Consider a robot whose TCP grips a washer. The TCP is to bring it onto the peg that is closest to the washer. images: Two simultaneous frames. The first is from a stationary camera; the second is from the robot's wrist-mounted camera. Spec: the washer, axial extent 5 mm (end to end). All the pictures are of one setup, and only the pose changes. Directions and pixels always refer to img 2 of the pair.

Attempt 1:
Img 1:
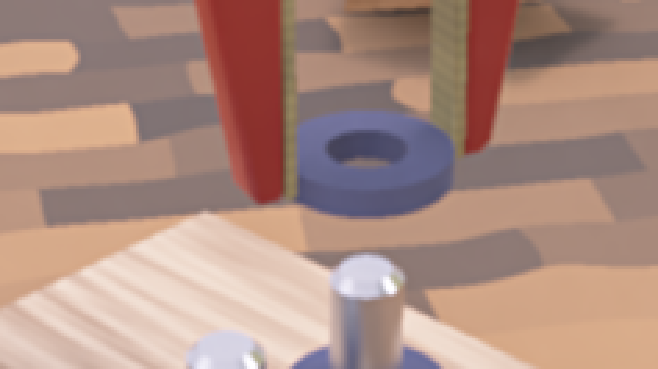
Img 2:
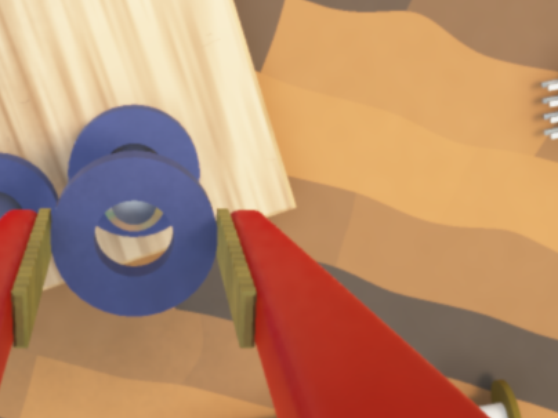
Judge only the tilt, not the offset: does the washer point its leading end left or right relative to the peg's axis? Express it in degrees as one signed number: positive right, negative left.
0
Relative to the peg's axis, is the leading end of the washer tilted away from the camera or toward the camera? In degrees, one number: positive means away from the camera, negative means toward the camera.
0
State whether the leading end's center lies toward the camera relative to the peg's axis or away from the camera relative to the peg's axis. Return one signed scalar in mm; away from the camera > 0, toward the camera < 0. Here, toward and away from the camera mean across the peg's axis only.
0.0
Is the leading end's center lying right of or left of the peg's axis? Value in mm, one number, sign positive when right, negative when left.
0.0
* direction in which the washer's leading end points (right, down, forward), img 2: [0.00, -0.31, 0.95]

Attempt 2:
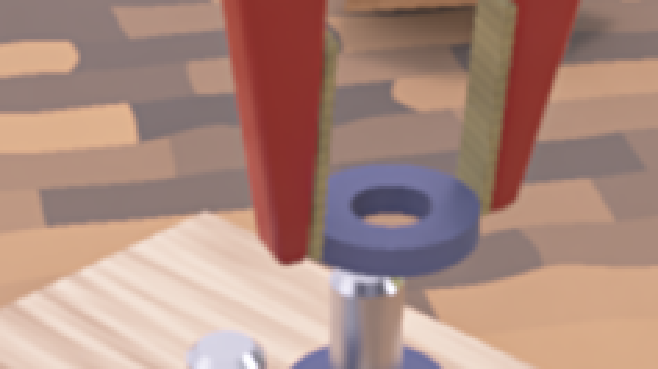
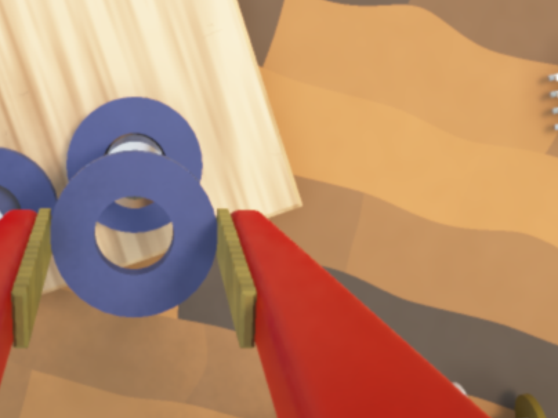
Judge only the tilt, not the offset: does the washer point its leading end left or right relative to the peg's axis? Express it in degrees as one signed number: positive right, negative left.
0
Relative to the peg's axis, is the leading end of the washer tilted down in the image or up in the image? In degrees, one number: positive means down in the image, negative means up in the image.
0
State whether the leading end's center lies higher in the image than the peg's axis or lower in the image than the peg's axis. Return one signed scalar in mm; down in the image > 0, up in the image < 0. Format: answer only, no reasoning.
+8.5
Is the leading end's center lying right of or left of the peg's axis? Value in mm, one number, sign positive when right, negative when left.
-0.1
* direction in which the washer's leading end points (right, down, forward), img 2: [0.00, -0.16, 0.99]

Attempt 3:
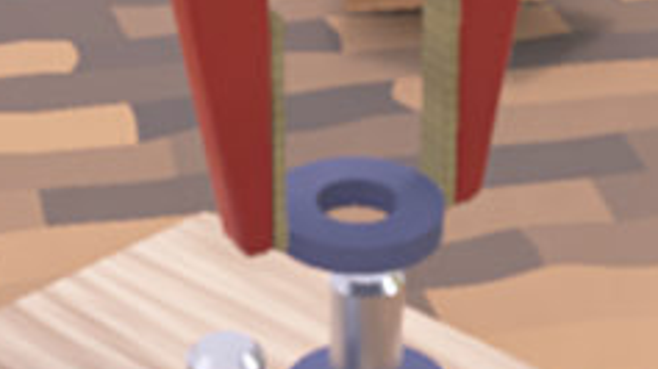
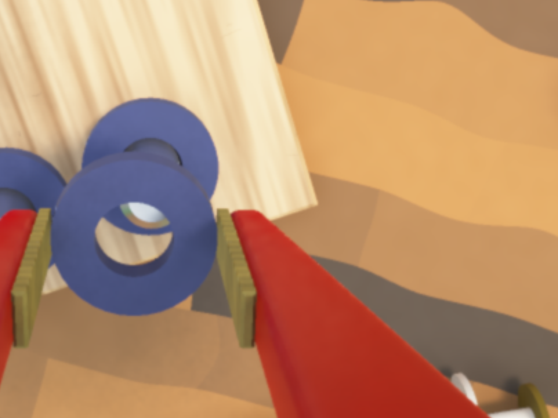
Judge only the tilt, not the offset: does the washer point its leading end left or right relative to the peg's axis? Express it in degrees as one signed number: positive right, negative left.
0
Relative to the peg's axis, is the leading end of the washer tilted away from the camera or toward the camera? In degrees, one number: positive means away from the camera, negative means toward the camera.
-3
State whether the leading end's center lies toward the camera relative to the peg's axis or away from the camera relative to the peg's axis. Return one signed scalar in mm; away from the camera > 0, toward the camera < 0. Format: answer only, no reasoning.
+2.6
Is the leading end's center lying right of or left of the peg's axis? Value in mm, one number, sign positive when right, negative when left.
-3.4
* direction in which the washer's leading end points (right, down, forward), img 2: [0.00, -0.36, 0.93]
